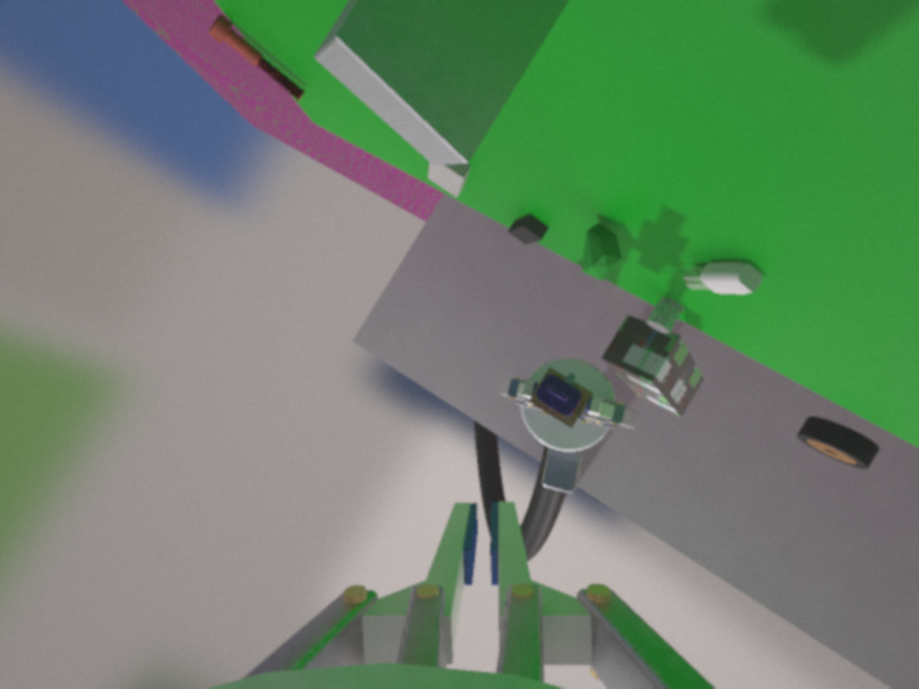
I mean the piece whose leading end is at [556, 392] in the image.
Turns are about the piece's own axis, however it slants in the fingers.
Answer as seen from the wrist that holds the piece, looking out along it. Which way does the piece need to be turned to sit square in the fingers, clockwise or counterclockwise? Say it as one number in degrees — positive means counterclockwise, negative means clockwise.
-17.6

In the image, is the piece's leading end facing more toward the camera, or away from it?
Toward

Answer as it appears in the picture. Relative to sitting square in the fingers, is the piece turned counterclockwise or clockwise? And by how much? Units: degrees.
Clockwise, 17.6°

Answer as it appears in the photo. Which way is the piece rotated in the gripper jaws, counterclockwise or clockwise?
Clockwise
